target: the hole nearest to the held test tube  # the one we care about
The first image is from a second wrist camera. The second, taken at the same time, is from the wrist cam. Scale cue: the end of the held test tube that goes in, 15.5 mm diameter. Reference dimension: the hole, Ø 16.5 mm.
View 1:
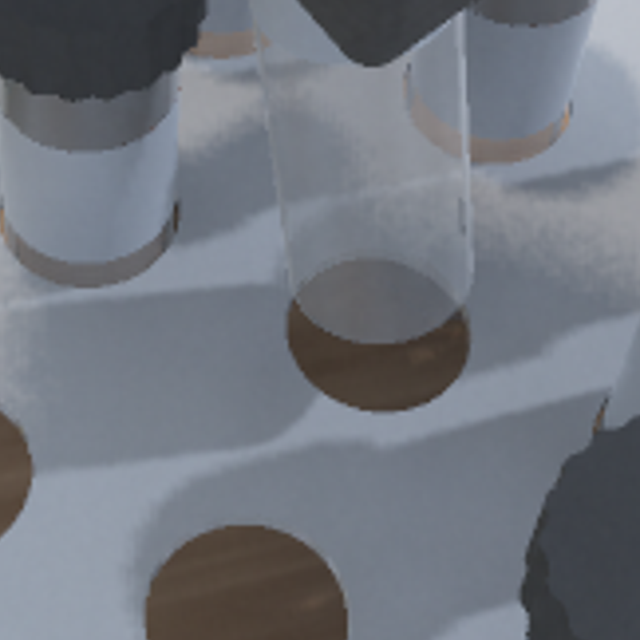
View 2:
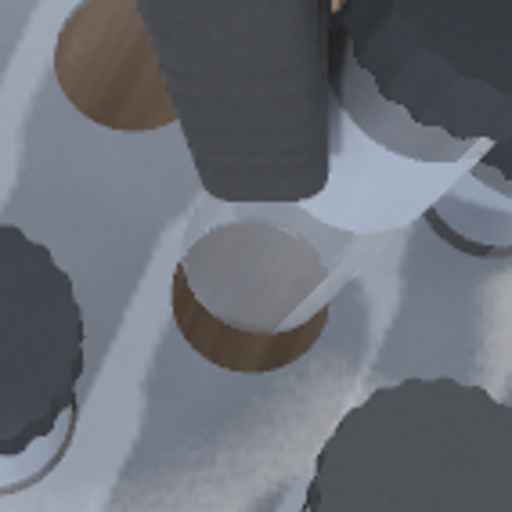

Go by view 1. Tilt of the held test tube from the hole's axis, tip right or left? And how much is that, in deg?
10° right
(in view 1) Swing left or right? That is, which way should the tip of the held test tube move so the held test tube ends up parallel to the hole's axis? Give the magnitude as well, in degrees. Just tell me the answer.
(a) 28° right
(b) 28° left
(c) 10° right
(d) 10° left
d
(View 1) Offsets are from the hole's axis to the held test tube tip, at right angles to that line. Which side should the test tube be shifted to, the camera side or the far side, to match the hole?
The far side, 0.9 mm.
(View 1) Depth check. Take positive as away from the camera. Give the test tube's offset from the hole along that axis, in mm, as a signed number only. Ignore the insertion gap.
-0.9
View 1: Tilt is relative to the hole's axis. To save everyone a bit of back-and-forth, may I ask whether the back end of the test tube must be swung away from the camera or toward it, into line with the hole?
Toward
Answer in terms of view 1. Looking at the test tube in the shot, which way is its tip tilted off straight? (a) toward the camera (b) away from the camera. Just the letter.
a
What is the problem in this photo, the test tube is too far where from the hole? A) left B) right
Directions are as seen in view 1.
A
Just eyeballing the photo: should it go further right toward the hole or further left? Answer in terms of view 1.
It should go further right.
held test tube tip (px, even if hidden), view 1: (381, 275)
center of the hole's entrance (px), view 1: (378, 328)
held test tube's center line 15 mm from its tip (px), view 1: (370, 158)
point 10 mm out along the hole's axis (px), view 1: (390, 268)
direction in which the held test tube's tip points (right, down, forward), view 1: [0.09, 0.72, 0.69]
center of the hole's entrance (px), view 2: (251, 294)
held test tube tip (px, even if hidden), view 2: (257, 260)
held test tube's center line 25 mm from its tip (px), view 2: (328, 177)
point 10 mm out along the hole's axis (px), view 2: (257, 271)
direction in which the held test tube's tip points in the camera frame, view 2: [-0.34, 0.29, 0.89]
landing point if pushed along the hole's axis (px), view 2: (251, 284)
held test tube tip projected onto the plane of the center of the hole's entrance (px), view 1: (370, 335)
